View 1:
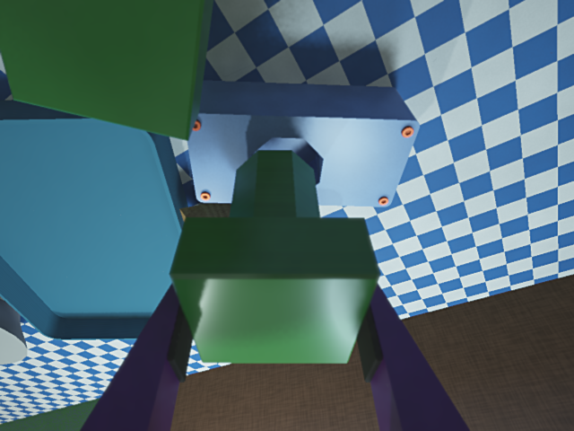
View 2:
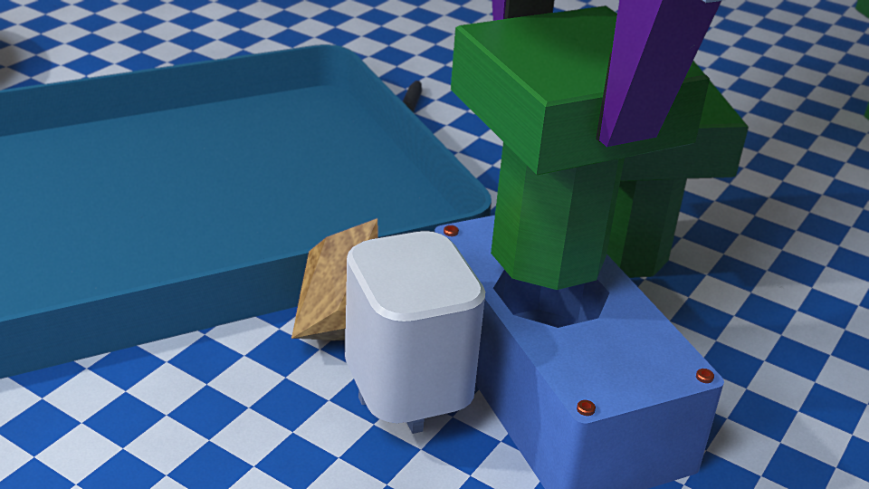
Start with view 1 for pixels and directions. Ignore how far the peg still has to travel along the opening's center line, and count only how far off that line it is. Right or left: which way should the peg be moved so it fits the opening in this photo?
right

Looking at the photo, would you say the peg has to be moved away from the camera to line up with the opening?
Yes
